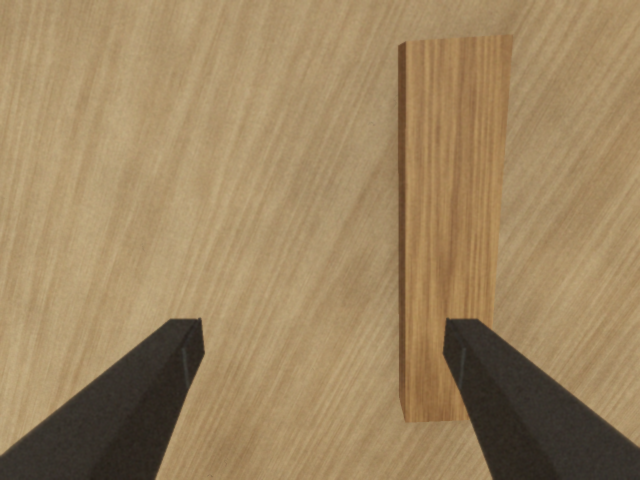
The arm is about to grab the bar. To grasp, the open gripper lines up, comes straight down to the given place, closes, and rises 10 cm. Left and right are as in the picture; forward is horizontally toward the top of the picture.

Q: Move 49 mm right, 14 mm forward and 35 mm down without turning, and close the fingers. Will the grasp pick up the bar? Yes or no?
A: Yes

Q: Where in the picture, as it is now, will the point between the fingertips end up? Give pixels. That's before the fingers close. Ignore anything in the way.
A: (474, 243)

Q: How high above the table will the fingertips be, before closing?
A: 7 mm

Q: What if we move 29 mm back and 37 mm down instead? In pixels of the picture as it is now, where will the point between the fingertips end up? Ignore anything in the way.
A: (323, 351)
